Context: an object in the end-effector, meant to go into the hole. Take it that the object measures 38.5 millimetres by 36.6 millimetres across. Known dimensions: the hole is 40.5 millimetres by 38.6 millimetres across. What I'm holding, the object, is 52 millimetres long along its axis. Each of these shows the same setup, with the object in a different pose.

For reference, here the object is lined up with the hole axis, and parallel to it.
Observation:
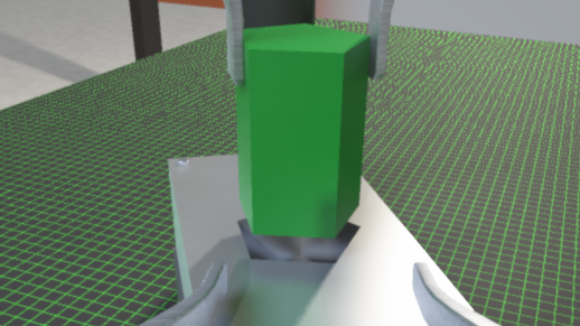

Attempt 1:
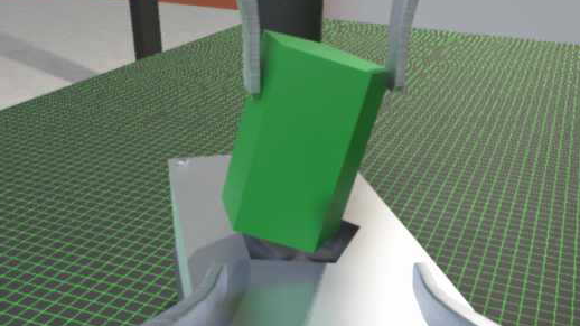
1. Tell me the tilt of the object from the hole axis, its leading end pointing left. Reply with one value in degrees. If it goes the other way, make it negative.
15

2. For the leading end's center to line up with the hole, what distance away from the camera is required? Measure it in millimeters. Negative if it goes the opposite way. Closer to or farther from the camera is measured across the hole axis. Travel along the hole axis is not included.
3

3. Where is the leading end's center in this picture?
(278, 221)

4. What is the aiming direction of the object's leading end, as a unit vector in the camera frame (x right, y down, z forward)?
[-0.29, 0.88, 0.38]
